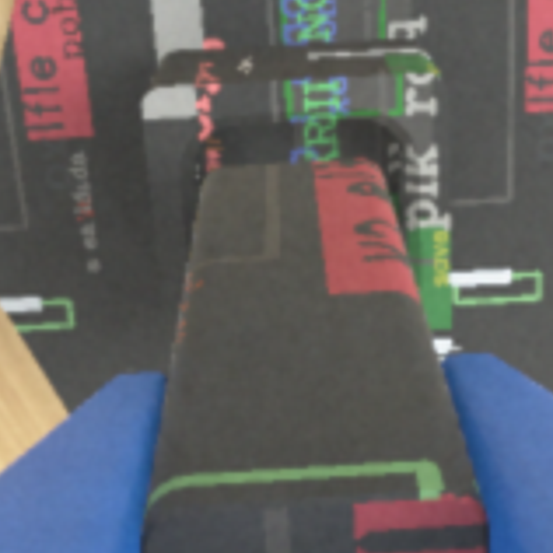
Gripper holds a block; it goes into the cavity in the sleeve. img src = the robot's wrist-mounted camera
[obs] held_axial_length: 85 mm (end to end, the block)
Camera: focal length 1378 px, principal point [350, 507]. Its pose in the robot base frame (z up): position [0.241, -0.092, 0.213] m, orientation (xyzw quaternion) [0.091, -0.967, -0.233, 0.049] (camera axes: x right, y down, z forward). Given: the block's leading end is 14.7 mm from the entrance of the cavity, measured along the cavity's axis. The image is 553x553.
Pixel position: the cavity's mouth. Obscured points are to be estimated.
[303, 231]

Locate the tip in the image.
[297, 252]

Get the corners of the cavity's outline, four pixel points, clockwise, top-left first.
[187, 130], [405, 118], [410, 325], [207, 337]

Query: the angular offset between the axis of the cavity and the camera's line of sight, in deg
16

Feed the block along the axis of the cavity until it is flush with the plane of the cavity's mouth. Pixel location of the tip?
[294, 218]

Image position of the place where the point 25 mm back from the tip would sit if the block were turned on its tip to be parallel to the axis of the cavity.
[301, 325]

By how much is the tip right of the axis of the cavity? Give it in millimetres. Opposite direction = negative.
-0.9

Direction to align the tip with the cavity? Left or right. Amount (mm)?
0.9 mm right

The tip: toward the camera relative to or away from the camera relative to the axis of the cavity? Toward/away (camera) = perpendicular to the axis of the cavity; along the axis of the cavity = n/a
Toward

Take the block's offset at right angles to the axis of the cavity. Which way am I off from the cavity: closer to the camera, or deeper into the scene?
Closer to the camera.

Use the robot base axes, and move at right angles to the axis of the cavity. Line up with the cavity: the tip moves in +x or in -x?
-x

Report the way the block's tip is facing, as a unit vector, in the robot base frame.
[0.00, 0.00, -1.00]

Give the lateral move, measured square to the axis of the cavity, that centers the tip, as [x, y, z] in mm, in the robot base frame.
[-1.4, 1.5, 0.0]

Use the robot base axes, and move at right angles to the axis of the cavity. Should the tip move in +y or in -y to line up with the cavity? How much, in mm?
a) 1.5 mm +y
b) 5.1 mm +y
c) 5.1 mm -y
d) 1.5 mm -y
a
